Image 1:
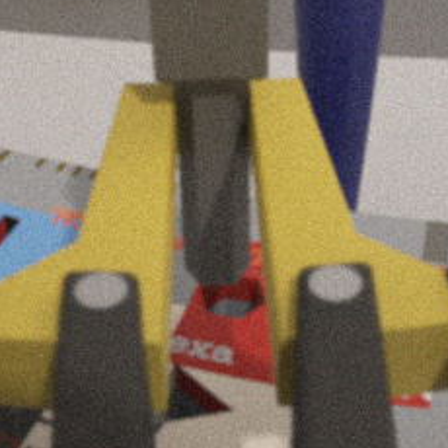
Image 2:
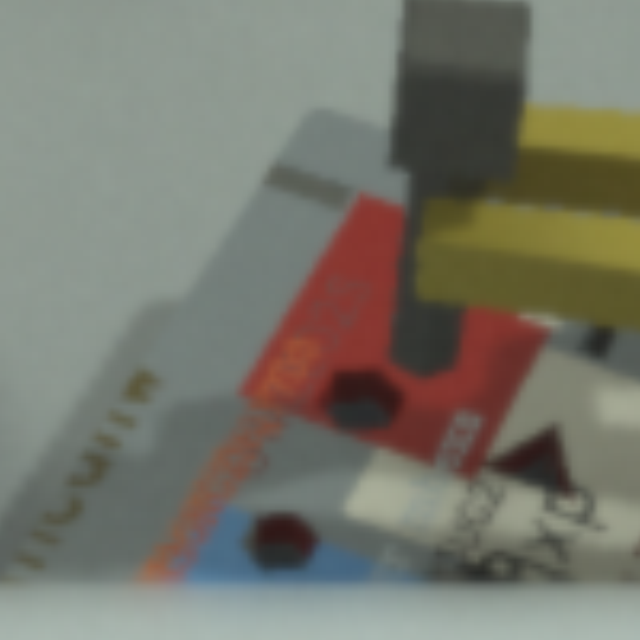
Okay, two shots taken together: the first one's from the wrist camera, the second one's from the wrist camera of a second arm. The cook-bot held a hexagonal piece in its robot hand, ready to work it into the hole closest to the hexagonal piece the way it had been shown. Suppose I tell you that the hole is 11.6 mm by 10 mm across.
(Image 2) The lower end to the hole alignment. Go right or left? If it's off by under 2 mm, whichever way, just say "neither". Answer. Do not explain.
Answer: left

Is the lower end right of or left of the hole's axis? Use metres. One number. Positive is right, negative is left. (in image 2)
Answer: +0.007

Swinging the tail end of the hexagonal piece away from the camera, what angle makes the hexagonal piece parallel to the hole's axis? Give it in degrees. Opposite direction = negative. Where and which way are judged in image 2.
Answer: 0.0

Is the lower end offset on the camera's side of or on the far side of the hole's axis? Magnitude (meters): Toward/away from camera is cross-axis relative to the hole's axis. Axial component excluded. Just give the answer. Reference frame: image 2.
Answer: camera's side, 0.002 m

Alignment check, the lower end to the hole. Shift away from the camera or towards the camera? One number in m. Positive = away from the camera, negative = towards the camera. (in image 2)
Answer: +0.002

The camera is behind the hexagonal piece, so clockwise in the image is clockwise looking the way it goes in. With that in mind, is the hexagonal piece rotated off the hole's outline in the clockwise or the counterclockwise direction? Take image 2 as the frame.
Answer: It's rotated off in the counterclockwise direction.
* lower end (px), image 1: (217, 266)
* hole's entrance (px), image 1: (232, 294)
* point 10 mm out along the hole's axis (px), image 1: (231, 251)
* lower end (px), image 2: (423, 350)
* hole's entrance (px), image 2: (361, 398)
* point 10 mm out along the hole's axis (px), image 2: (367, 346)
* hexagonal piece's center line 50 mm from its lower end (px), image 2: (464, 46)
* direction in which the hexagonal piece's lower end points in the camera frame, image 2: [-0.03, 0.57, 0.82]
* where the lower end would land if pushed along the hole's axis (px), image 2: (414, 417)
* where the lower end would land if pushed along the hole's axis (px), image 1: (219, 323)
